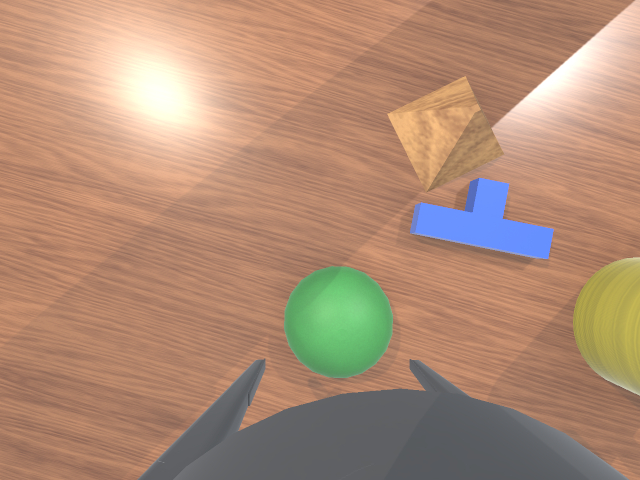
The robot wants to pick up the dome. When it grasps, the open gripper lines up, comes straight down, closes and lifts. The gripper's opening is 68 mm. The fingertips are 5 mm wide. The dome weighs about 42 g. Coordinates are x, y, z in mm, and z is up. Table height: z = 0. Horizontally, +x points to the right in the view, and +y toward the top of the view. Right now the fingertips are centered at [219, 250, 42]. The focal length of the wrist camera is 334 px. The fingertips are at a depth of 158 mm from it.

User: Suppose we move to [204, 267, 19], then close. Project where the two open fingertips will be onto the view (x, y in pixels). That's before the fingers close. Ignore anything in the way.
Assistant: [243, 317] and [369, 317]

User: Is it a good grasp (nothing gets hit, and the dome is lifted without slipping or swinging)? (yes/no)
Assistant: no

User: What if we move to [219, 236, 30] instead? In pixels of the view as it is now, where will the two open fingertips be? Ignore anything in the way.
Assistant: [269, 383] and [403, 383]

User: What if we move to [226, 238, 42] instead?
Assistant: [281, 389] and [425, 389]
